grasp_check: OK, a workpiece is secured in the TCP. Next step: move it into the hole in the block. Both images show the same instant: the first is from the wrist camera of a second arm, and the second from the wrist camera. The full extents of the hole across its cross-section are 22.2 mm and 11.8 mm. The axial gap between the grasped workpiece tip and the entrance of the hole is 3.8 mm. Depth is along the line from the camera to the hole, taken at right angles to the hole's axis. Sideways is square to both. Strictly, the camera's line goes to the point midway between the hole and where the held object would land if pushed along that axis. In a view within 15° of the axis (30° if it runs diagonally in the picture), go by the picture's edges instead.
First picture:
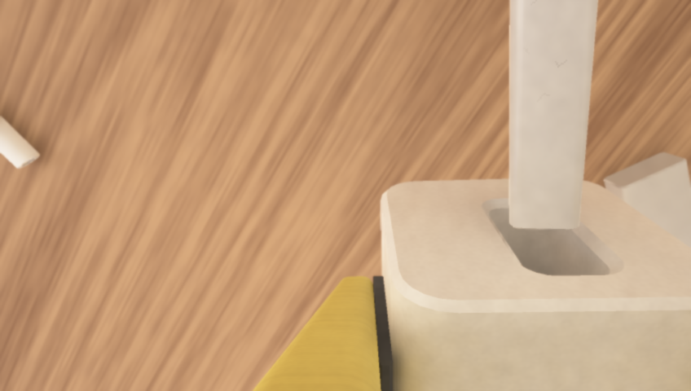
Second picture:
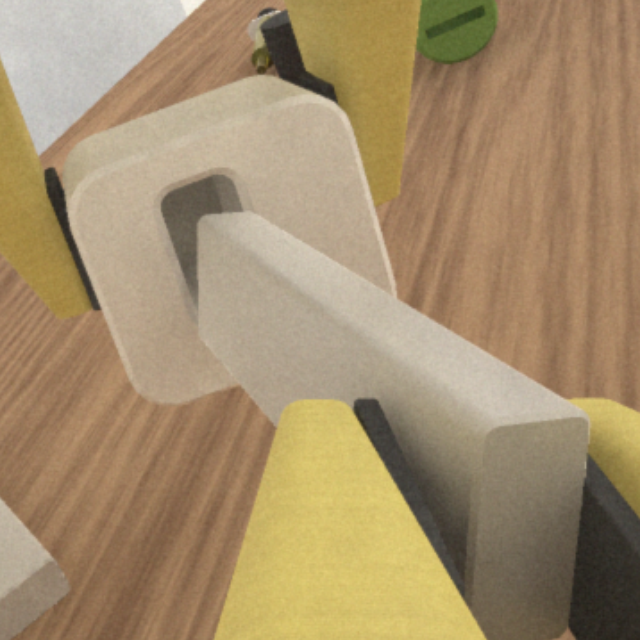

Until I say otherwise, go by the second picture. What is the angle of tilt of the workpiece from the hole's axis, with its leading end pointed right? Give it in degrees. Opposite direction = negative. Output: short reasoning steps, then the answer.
Leading end at [227, 276]
50 mm back along its center line: [391, 419]
If it were straight, that would be at [335, 443]
The difference has a component of 55.6 px right
At about 10.22 px/mm, that's 55.6 / 10.22 = 5.4 mm
Its tail end leans asin(5.4 / 50) = 6° that way, so its leading end points left
So: -6
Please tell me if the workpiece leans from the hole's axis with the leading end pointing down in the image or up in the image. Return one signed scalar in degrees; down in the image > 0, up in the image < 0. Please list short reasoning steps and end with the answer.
Leading end at [227, 276]
50 mm back along its center line: [391, 419]
If it were straight, that would be at [335, 443]
The difference has a component of 20.4 px up in the image
At about 9.4 px/mm, that's 20.4 / 9.4 = 2.2 mm
Its tail end leans asin(2.2 / 50) = 3° that way, so its leading end points down in the image
So: 3
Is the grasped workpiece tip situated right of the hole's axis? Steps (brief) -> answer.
Leading end at [227, 276], hole at [216, 251]
Gap along the axis ≈ 3.8 mm
Pushed straight in, it lands at [221, 268]
Its miss has a component of 5.9 px right
Scale that way ≈ 6.48 px/mm
Offset = 5.9 / 6.48 = 0.9 mm
So: Yes
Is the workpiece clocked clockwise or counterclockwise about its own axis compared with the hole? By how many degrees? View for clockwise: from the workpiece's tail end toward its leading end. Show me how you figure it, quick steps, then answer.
Across its leading end, its midline runs from [226, 215] to [227, 335]
Matched to the hole, that would run from [207, 219] to [245, 330]
So it's rolled about 18° clockwise
So: 18° clockwise
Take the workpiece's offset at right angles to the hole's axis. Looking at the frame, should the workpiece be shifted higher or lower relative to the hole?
Higher
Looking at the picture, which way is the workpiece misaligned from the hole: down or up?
Down
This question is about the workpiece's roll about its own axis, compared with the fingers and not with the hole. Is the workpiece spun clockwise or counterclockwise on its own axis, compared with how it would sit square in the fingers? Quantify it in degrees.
1° counterclockwise
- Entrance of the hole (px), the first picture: [542, 230]
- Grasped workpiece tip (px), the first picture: [539, 201]
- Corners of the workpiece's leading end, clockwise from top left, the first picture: [511, 178], [561, 178], [576, 230], [512, 228]
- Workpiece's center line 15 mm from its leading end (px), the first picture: [542, 110]
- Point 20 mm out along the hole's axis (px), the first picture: [564, 105]
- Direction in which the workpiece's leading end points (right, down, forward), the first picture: [0.16, 0.90, 0.40]
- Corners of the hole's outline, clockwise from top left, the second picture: [156, 198], [231, 170], [274, 301], [202, 327]
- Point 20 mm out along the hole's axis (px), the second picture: [246, 295]
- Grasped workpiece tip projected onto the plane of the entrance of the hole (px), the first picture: [536, 221]
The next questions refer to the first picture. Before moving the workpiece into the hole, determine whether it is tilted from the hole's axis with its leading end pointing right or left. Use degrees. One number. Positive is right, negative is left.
6
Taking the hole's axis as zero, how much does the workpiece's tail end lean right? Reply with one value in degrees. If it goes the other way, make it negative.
-6
